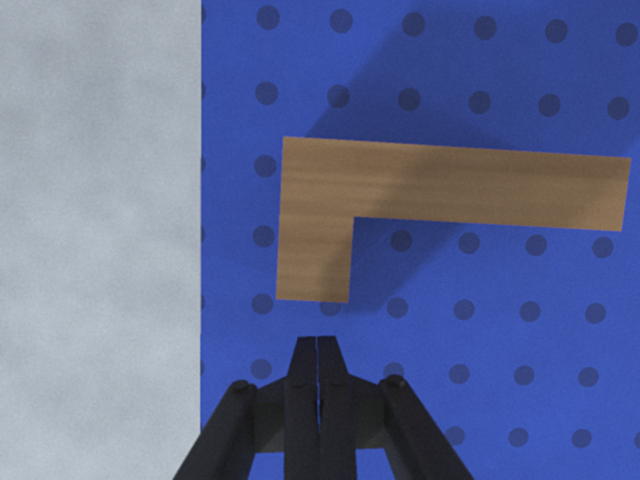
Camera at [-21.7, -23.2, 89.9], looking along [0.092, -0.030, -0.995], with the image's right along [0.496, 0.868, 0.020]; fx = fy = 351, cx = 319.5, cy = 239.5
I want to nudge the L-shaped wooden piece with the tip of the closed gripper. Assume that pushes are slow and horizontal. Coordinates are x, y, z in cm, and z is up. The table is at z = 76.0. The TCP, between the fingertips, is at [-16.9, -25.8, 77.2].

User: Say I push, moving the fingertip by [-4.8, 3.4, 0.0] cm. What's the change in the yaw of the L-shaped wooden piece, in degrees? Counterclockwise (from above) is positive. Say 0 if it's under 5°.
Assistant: -27

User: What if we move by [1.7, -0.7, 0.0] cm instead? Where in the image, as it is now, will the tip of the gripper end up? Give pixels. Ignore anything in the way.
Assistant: [323, 399]

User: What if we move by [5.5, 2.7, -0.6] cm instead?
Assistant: [442, 427]
